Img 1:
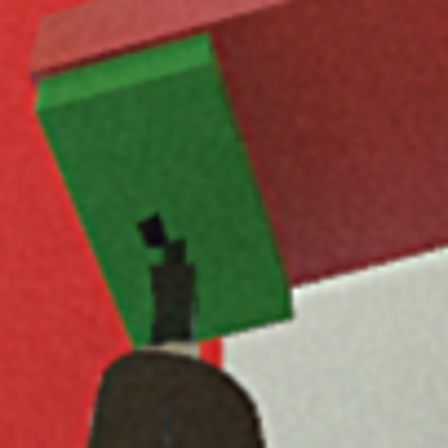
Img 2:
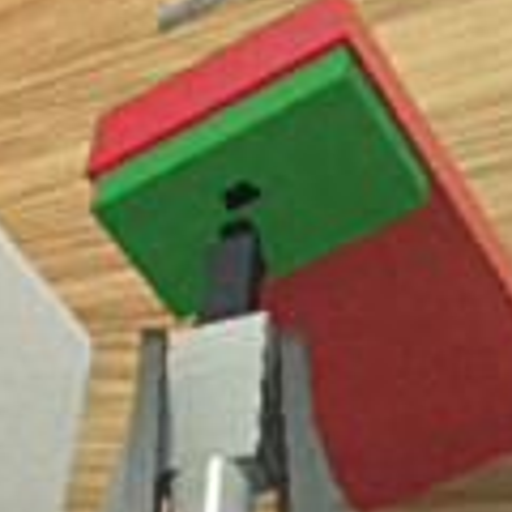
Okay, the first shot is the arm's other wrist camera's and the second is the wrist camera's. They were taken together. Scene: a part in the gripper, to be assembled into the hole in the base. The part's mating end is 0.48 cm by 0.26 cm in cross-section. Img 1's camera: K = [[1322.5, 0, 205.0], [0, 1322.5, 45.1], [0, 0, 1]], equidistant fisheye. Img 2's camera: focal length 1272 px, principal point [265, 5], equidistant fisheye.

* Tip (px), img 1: [175, 253]
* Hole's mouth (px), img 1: [153, 233]
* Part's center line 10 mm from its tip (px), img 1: [174, 308]
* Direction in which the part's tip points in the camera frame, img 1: [-0.01, -0.46, 0.89]
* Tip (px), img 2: [238, 227]
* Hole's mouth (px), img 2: [240, 195]
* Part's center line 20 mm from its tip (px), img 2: [228, 330]
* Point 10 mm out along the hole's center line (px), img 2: [238, 242]
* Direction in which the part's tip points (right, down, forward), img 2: [0.03, -0.40, 0.92]
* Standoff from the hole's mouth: 2.9 mm
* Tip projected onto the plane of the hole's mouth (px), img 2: [238, 214]
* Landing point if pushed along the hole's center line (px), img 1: [175, 239]
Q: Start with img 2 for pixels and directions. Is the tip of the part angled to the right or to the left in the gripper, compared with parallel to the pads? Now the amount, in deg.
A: 4° right
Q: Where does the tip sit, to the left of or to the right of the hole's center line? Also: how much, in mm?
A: 0.1 mm left
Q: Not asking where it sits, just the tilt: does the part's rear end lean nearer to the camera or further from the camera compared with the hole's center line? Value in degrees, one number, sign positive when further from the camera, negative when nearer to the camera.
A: 0
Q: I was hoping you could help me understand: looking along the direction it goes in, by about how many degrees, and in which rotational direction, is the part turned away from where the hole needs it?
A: 13° clockwise
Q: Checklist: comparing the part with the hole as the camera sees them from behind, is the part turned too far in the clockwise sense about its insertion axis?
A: Yes
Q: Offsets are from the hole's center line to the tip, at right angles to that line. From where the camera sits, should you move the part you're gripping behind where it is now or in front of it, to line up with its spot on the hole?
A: In front
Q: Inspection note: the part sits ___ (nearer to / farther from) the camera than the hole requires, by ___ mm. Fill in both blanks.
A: Farther from, 2.7 mm
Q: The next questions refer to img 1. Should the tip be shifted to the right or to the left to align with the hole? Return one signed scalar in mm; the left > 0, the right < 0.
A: 2.5
